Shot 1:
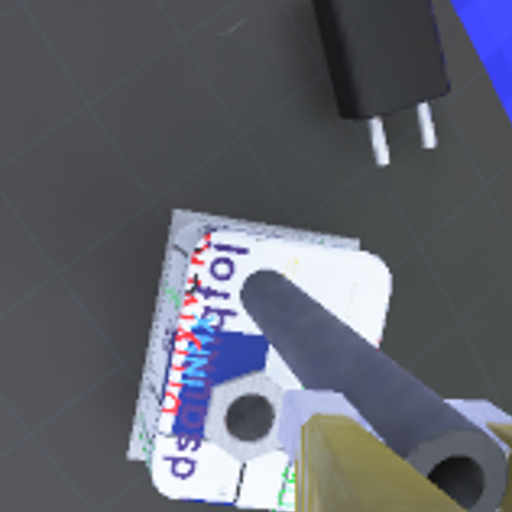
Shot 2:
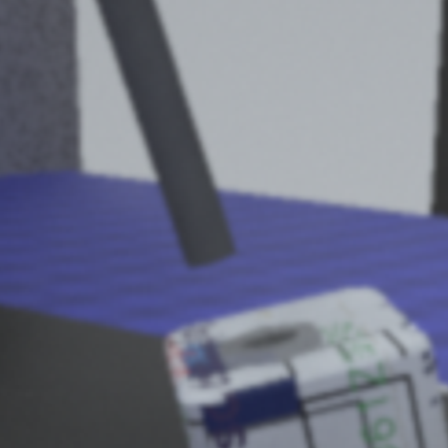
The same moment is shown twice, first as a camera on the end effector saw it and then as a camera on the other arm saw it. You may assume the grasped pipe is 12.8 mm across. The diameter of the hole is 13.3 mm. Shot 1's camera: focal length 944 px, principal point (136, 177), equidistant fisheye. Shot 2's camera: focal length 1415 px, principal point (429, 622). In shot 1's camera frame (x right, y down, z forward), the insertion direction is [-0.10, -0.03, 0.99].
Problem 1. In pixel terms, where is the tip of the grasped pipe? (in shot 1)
(265, 294)
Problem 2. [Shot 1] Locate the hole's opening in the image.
(250, 418)
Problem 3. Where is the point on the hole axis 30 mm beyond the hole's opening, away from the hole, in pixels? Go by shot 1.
(279, 454)
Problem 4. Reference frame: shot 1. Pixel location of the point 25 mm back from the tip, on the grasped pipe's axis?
(283, 311)
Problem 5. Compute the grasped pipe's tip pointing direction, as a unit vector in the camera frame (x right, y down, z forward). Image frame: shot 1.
[-0.01, -0.03, 1.00]
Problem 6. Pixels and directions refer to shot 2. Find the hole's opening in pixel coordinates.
(268, 338)
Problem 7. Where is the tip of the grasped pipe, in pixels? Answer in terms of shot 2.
(212, 258)
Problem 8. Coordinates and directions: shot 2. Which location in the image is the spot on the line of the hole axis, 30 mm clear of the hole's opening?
(237, 202)
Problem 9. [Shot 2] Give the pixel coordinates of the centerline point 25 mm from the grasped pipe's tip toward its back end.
(177, 154)
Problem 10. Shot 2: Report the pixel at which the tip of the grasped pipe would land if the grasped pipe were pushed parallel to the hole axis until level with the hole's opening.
(225, 314)
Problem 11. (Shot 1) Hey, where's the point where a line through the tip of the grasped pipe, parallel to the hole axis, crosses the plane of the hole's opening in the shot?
(253, 286)
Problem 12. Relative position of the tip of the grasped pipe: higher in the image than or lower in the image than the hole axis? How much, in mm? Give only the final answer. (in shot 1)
35.5 mm higher
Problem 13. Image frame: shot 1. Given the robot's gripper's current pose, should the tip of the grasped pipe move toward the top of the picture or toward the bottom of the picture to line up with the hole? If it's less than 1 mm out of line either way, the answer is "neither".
down
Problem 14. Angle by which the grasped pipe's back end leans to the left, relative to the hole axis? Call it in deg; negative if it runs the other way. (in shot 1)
5
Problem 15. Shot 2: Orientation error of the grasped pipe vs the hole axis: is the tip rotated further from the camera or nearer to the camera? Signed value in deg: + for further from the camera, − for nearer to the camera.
1
